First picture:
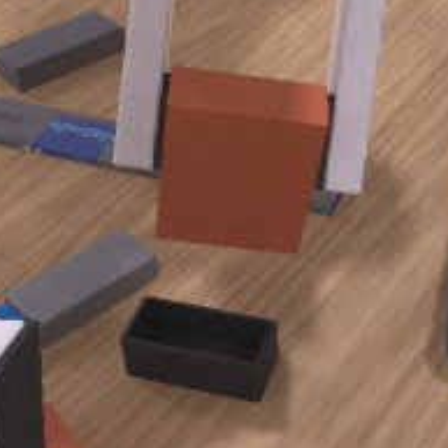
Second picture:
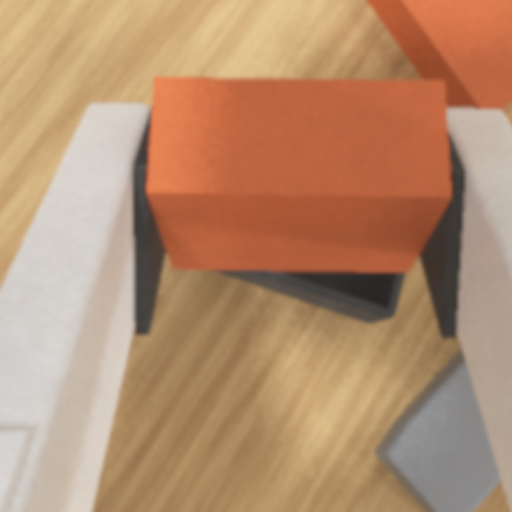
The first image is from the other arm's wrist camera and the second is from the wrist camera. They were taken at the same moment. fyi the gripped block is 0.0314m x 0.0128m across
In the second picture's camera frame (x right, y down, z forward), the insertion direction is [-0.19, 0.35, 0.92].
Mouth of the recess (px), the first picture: (199, 329)
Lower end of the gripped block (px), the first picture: (228, 226)
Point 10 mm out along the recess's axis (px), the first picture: (195, 299)
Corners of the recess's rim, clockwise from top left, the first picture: (147, 298), (270, 322), (254, 362), (126, 336)
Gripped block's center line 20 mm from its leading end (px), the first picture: (239, 160)
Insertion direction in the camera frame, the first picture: [0.01, 0.78, 0.63]
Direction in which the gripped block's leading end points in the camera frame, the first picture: [-0.16, 0.70, 0.69]
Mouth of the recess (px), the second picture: (306, 236)
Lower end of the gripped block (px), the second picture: (291, 223)
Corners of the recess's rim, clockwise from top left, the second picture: (226, 165), (408, 228), (388, 309), (200, 244)
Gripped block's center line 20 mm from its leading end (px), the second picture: (295, 181)
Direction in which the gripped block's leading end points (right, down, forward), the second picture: [-0.01, 0.45, 0.90]
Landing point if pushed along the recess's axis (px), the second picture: (253, 251)
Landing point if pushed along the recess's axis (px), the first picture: (235, 321)
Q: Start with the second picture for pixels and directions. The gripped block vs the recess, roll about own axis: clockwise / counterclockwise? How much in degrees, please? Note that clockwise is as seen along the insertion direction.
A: 16° counterclockwise
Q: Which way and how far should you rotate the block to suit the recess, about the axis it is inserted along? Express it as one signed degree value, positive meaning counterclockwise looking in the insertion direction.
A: -16°
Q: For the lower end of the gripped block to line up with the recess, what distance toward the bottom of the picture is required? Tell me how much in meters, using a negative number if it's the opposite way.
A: -0.0025
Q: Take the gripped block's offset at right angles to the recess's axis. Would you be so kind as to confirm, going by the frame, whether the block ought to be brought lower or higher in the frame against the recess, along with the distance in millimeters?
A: Higher, 2.5 mm
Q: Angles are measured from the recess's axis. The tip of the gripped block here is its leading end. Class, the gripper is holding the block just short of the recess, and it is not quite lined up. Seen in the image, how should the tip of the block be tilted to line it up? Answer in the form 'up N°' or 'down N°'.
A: up 5°
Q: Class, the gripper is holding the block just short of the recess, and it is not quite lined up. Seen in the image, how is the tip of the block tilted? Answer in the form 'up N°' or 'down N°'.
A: down 5°
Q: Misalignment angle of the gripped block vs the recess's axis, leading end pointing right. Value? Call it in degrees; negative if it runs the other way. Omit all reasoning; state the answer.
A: 10
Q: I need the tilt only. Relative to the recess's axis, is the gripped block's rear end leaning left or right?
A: Left
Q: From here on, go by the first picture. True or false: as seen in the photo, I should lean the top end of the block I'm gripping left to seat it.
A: True
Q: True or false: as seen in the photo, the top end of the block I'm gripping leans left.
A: False
